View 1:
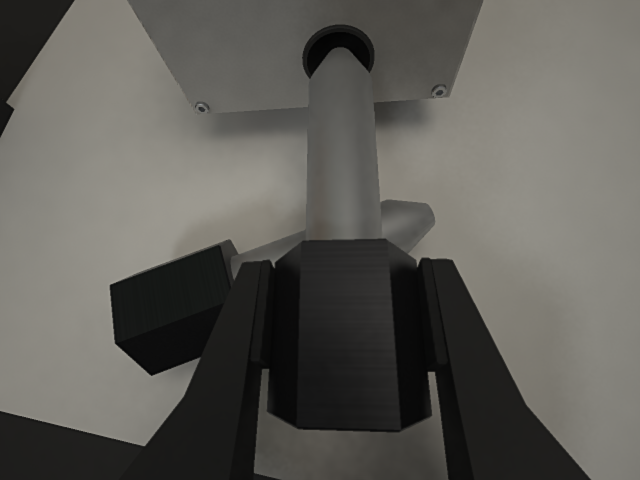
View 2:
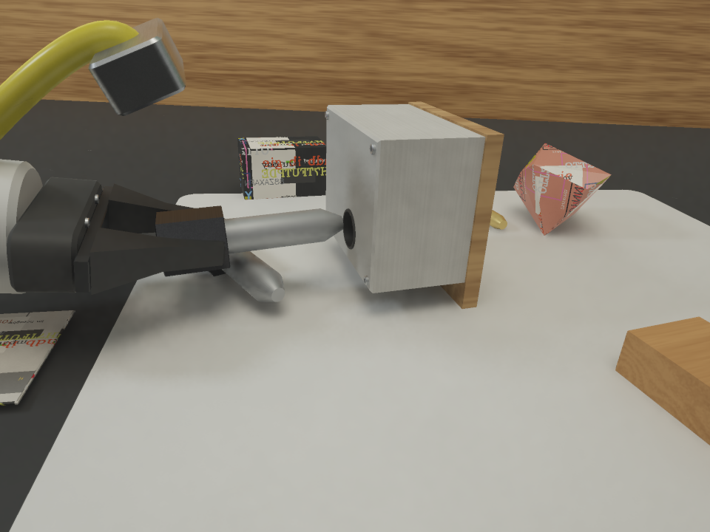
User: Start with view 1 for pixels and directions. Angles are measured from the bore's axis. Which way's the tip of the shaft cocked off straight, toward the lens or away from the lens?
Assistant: Toward
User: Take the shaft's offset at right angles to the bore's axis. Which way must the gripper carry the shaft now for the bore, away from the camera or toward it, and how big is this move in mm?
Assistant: Away from the camera, 5 mm.
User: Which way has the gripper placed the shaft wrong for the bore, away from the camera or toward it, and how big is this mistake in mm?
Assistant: Toward the camera, 5 mm.
